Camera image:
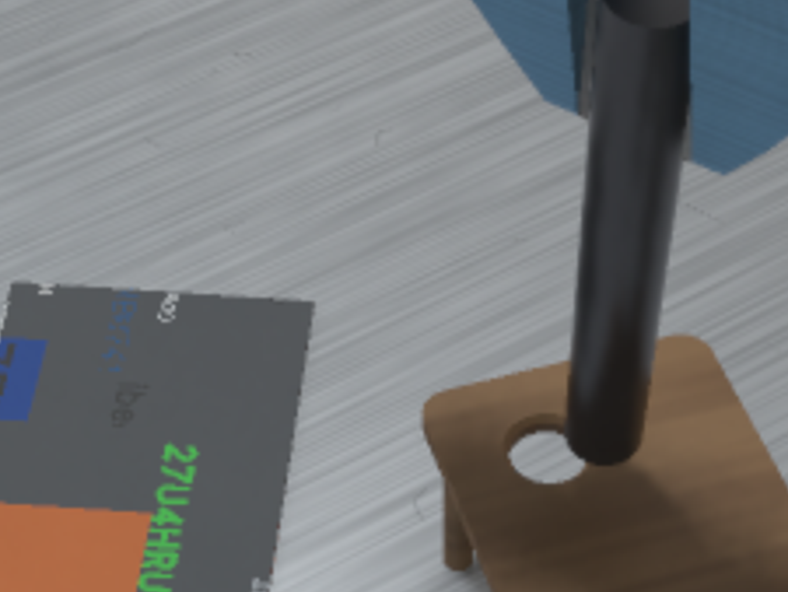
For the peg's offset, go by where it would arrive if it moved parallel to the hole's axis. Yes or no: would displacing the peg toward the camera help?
No
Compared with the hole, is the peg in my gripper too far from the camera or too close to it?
It's too close to the camera.
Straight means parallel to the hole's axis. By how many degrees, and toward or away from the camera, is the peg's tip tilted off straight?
8 degrees, away from the camera.
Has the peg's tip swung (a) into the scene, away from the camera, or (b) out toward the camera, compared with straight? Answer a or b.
a
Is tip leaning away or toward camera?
away
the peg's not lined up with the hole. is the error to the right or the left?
to the right
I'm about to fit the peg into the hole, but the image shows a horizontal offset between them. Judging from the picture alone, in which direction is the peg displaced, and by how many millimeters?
Right, 7.6 mm.
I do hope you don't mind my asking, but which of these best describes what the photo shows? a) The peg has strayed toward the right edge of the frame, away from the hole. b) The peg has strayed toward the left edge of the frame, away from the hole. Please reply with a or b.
a
